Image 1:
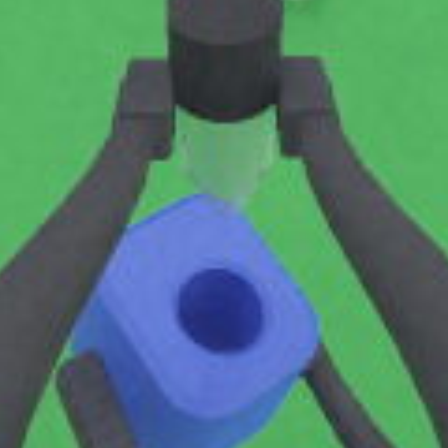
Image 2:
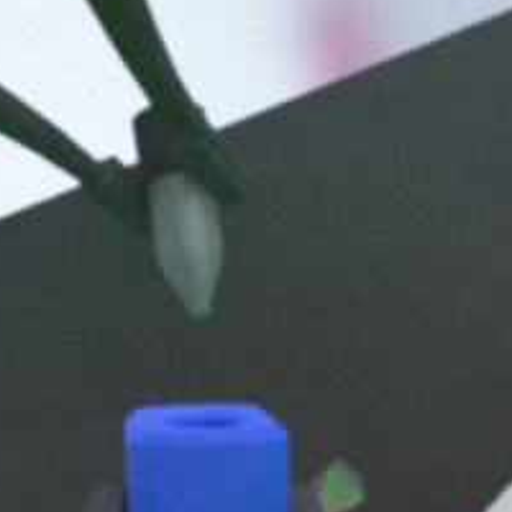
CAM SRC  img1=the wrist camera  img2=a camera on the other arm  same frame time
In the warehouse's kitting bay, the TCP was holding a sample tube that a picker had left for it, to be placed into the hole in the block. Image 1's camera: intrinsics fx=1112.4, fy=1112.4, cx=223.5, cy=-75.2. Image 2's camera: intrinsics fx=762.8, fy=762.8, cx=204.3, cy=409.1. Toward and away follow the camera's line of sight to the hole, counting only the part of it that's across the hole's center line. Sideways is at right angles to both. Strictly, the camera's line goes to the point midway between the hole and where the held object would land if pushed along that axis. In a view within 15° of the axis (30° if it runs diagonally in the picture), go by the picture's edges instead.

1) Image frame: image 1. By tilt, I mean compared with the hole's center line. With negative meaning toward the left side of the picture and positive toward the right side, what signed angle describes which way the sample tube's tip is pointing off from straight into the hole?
+16°

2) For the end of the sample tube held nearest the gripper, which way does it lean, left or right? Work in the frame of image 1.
left

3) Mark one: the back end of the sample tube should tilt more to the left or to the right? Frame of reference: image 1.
right

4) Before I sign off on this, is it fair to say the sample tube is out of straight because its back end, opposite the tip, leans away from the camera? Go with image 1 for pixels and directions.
Yes

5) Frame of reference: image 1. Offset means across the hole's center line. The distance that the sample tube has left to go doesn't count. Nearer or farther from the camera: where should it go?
nearer

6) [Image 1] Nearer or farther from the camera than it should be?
farther

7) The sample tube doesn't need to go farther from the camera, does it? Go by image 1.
No, it doesn't.

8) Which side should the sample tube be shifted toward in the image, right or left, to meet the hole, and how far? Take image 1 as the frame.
Right, 5.3 mm
